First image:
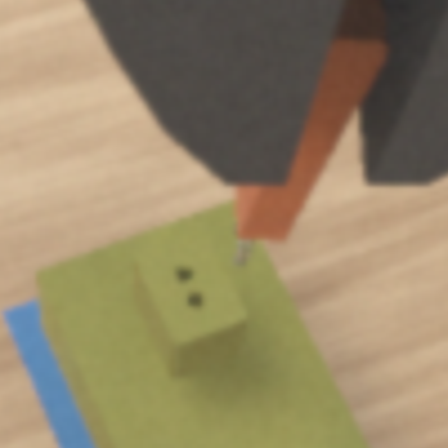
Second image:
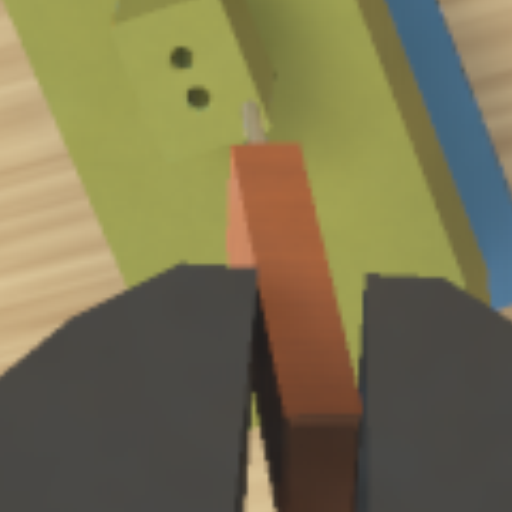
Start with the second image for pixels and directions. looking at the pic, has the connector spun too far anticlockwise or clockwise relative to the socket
clockwise

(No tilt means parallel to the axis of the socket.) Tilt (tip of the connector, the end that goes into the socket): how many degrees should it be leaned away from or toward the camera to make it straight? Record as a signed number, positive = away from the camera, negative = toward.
2°

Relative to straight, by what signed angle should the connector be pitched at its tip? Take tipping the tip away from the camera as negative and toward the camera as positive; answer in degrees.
-2°

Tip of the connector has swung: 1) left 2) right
1

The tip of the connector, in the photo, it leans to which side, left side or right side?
left

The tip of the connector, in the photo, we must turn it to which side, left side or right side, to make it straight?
right

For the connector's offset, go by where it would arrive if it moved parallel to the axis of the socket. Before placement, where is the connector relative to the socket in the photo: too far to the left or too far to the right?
It's too far to the right.

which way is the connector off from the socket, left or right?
right
